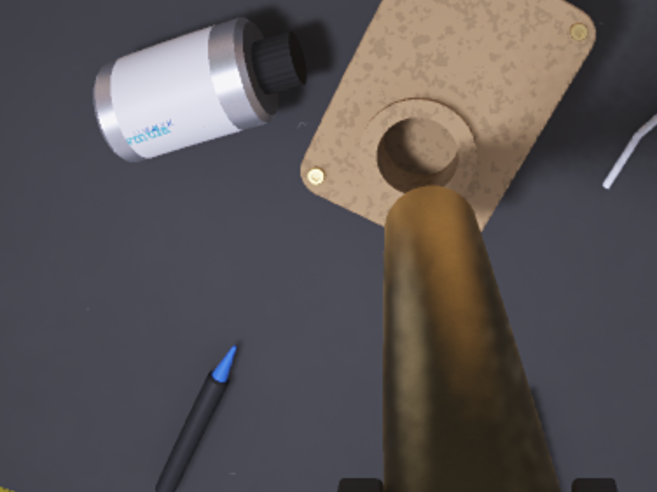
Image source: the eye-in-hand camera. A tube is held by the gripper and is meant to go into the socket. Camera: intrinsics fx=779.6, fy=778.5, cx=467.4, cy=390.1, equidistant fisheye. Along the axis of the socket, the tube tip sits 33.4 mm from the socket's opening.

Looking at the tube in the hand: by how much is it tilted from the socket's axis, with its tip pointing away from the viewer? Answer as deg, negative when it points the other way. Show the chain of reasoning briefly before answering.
Tip at [431, 230]
50 mm back along its center line: [445, 324]
If it were straight, that would be at [419, 325]
The difference has a component of 4.8 px toward the viewer
At about 4.97 px/mm, that's 4.8 / 4.97 = 1.0 mm
Its tail end leans asin(1.0 / 50) = 1° that way, so its tip points away from the viewer
Final answer: 1
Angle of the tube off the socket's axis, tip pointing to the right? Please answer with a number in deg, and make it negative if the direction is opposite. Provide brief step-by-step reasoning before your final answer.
Tip at [431, 230]
50 mm back along its center line: [445, 324]
If it were straight, that would be at [419, 325]
The difference has a component of 25.2 px to the right
At about 5.57 px/mm, that's 25.2 / 5.57 = 4.5 mm
Its tail end leans asin(4.5 / 50) = 5° that way, so its tip points to the left
Final answer: -5
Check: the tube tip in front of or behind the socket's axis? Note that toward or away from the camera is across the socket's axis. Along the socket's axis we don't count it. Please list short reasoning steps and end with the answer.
Tip at [431, 230], socket at [417, 157]
Gap along the axis ≈ 33.4 mm
Pushed straight in, it lands at [436, 189]
Its miss has a component of 28.9 px away from the viewer
Scale that way ≈ 3.46 px/mm
Offset = 28.9 / 3.46 = 8.4 mm
Final answer: behind
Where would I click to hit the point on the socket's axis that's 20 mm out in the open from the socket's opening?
[412, 176]
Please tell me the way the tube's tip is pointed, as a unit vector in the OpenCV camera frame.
[-0.09, -0.52, 0.85]
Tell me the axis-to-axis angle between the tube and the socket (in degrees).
5
